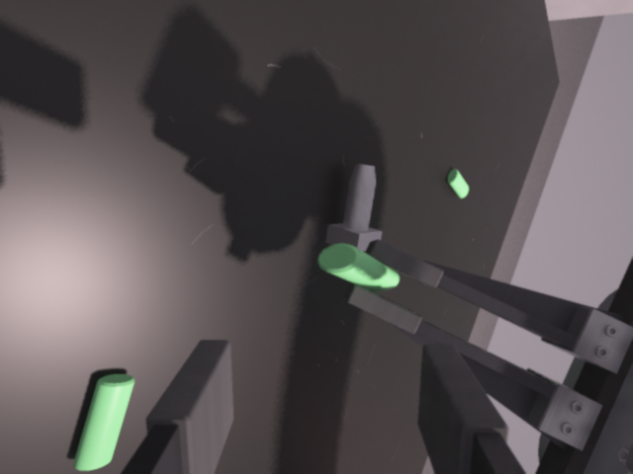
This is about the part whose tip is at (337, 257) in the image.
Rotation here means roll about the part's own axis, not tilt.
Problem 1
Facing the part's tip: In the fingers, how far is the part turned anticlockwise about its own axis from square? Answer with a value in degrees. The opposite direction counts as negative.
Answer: 27

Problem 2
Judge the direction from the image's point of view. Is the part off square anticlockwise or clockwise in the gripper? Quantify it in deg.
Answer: Anticlockwise, 27°

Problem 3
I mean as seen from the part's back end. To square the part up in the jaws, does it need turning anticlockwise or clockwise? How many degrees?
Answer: Anticlockwise, 27°
